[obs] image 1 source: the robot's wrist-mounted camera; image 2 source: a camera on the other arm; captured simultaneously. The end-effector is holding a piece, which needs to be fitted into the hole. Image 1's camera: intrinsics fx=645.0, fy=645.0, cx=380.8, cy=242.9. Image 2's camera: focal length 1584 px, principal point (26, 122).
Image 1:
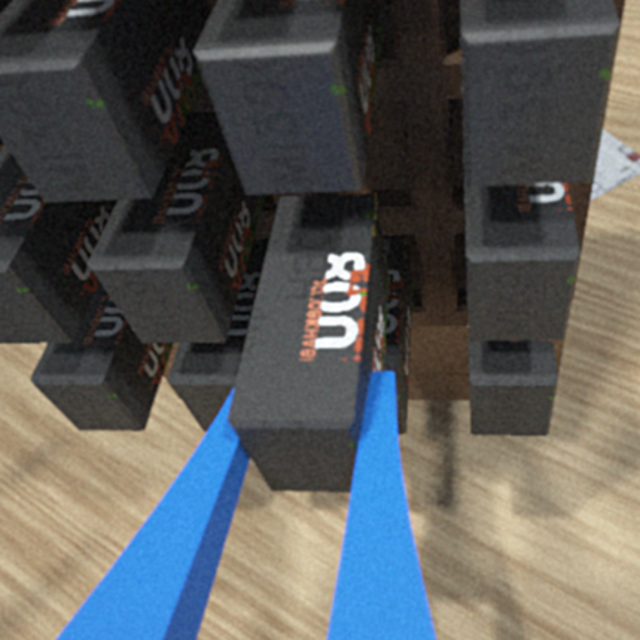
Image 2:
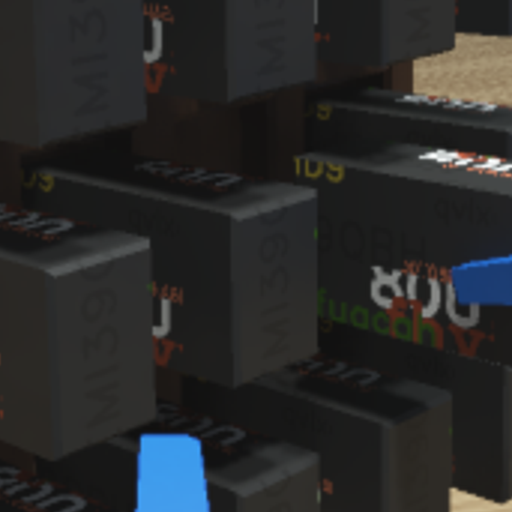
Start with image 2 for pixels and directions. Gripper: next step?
It's lined up and straight, so slide it straight in.
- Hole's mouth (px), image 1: (353, 163)
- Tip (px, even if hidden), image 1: (338, 236)
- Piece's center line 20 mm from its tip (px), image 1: (327, 318)
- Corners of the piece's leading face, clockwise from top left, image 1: (286, 196), (372, 193), (385, 272), (309, 274)
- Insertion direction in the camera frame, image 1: [0.07, -0.74, 0.67]
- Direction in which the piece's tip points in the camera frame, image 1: [0.06, -0.74, 0.67]
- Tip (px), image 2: (327, 221)
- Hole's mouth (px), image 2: (228, 197)
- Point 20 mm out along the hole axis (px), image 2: (321, 217)
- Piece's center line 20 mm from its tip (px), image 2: (433, 244)
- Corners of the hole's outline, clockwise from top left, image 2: (178, 122), (272, 100), (274, 267), (183, 298)
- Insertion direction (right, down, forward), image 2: [-0.66, -0.12, 0.74]
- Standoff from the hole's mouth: 22.0 mm
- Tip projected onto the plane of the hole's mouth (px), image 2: (224, 200)
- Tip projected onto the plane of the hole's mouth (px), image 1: (349, 164)
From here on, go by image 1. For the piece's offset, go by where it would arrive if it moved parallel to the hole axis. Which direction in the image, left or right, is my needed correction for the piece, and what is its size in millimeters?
Right, 0.9 mm
